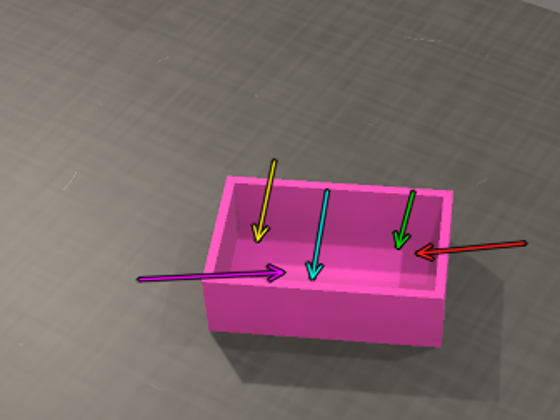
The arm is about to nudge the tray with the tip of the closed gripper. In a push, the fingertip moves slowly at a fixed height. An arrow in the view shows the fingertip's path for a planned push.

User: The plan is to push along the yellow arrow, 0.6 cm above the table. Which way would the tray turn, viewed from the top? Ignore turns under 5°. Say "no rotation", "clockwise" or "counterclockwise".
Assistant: counterclockwise

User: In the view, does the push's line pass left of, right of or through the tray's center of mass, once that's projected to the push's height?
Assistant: Left of it

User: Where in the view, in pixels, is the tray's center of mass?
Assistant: (332, 266)
